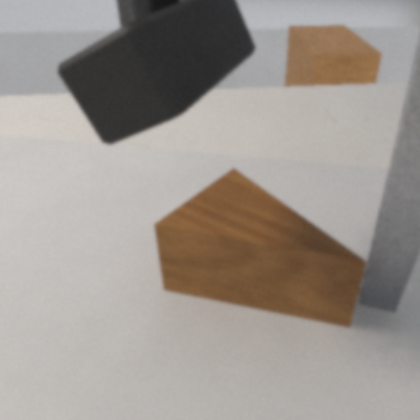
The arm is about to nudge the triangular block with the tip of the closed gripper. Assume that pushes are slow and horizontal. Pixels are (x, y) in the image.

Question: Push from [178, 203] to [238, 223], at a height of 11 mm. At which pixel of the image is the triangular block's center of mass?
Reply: [246, 247]

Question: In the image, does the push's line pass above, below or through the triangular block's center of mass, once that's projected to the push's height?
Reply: Above it

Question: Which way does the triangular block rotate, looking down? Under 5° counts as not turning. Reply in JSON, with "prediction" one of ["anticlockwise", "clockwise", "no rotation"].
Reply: {"prediction": "clockwise"}
